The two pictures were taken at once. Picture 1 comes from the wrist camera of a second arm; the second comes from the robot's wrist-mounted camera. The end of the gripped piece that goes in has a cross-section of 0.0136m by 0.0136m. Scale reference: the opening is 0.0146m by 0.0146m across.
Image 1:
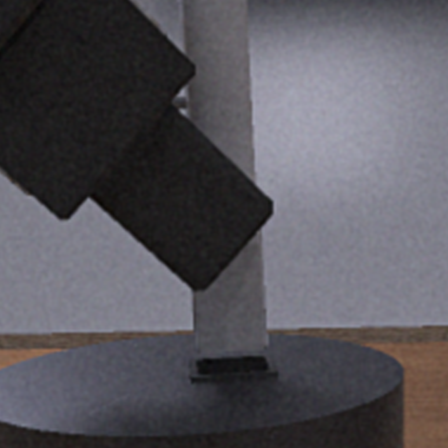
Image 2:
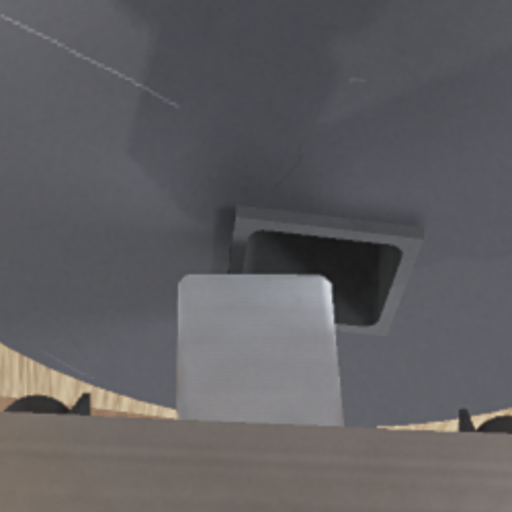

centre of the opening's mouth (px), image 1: (232, 364)
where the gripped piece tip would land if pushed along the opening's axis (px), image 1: (231, 371)
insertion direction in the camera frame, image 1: [0.04, 0.95, 0.31]
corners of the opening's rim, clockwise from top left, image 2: (249, 227), (406, 246), (376, 328), (236, 313)
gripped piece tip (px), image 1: (230, 348)
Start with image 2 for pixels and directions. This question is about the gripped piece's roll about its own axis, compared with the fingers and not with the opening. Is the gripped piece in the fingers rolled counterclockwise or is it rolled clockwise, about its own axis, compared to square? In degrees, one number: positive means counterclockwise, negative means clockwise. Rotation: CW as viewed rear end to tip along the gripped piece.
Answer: -6
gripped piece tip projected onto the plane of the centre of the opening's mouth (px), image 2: (253, 271)
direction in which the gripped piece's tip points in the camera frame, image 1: [0.04, 0.98, 0.20]
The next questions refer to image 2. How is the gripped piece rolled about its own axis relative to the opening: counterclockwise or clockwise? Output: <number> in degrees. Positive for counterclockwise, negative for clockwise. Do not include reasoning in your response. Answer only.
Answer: 1
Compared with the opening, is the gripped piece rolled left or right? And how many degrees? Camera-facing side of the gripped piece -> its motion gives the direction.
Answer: left, 1°
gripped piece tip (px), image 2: (250, 313)
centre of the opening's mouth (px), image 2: (317, 281)
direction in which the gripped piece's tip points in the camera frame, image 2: [-0.09, -0.85, 0.52]
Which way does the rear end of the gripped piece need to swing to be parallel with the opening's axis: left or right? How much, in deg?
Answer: left, 6°
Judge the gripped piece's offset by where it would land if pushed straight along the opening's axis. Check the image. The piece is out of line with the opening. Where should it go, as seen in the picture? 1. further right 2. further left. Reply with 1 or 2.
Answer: 1
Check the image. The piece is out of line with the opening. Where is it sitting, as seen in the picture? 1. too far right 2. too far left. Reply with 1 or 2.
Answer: 2
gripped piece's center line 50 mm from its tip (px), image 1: (215, 81)
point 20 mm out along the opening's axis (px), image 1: (226, 266)
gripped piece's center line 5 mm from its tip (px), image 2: (252, 359)
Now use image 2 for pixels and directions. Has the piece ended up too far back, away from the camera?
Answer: No
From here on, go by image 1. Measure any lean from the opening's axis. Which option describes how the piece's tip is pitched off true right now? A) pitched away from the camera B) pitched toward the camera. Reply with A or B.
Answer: B
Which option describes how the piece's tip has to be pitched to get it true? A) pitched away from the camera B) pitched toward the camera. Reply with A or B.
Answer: A
